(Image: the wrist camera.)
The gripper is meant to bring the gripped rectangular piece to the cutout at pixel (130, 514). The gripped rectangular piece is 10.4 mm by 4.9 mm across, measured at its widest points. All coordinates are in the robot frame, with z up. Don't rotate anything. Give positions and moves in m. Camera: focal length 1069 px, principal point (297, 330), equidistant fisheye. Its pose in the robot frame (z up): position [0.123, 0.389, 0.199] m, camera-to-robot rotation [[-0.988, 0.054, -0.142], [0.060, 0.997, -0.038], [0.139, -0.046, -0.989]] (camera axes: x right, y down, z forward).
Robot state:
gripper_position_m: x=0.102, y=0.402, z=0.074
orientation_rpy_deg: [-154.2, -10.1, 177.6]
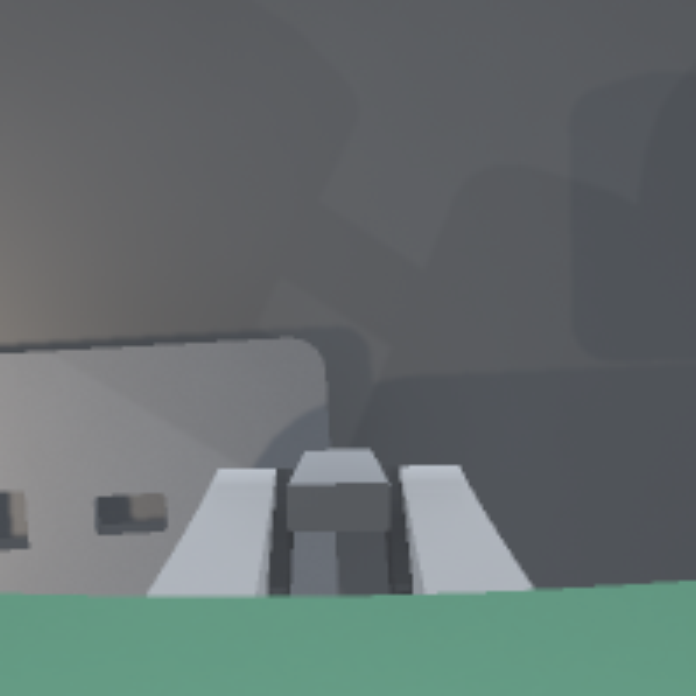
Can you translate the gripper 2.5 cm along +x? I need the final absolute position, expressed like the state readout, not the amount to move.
x=0.127, y=0.402, z=0.074

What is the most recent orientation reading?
[-154.2, -10.1, 177.6]
